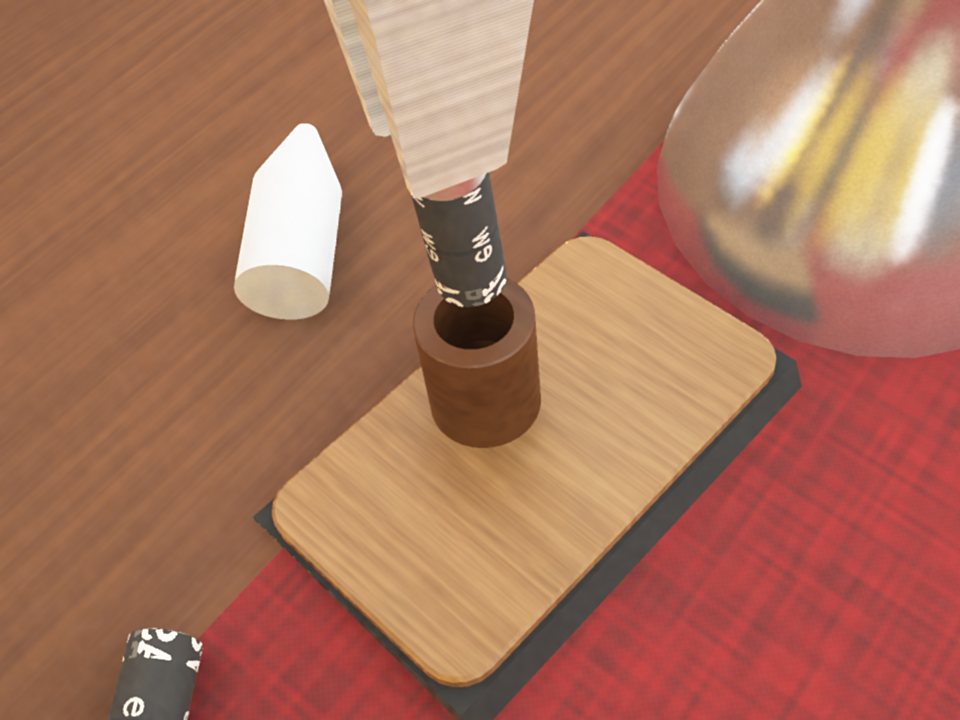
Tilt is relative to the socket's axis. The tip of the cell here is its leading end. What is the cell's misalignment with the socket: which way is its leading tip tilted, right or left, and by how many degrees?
Right, 3 degrees
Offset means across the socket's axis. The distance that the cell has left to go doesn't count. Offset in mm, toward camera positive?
-4 mm
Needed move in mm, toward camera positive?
4 mm
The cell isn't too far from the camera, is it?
Yes, it is.
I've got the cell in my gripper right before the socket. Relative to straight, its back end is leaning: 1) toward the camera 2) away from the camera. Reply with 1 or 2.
1
